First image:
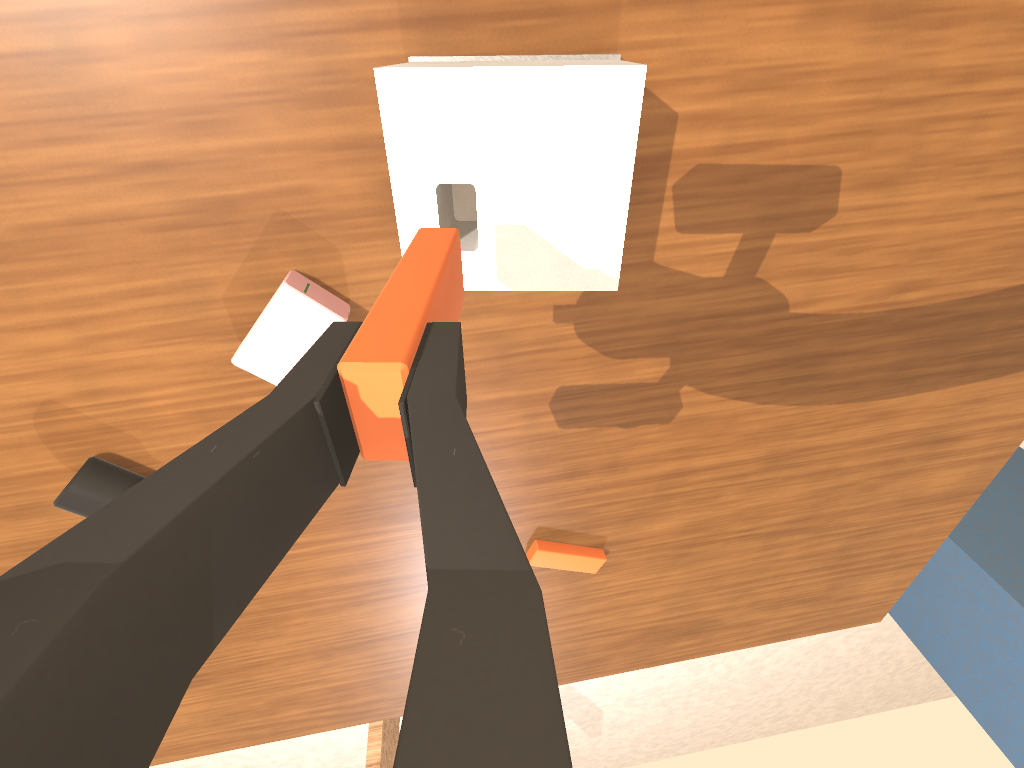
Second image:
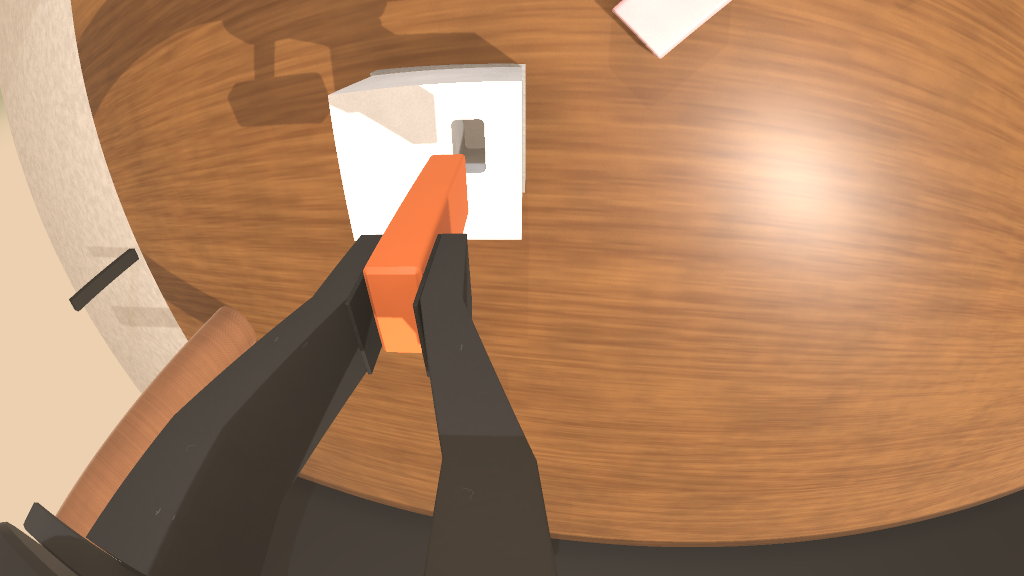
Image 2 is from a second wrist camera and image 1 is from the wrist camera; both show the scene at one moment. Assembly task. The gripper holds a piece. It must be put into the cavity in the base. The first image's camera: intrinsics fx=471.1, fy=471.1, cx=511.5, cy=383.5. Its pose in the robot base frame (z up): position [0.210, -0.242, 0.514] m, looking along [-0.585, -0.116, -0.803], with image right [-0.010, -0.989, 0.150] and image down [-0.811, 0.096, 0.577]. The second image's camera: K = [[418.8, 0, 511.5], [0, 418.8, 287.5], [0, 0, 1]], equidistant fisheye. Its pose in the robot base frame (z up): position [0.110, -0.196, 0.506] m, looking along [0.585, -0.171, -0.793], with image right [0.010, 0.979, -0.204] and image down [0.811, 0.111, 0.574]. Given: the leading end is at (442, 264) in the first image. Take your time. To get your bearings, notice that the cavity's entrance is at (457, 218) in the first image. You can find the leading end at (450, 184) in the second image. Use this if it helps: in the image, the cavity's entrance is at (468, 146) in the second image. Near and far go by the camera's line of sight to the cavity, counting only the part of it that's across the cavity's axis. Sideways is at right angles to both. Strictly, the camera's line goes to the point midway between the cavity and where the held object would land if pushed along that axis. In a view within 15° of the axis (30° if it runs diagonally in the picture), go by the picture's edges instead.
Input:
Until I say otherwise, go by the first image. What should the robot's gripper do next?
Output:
It's lined up and straight, so push it straight in.
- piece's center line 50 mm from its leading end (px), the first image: (403, 363)
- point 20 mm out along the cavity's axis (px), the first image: (450, 237)
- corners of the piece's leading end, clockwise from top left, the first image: (422, 230), (456, 230), (461, 296), (430, 296)
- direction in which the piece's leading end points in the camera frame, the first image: [0.03, -0.59, 0.81]
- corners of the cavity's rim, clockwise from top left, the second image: (450, 120), (484, 119), (486, 172), (454, 173)
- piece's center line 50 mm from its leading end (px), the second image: (416, 268)
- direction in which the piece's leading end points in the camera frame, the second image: [0.02, -0.58, 0.81]
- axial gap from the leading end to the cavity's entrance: 43.0 mm
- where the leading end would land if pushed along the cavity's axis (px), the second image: (466, 146)
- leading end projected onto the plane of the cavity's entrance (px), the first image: (460, 218)
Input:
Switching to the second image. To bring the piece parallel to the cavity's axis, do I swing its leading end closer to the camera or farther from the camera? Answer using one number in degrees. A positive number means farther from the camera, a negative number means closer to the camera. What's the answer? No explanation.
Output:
0
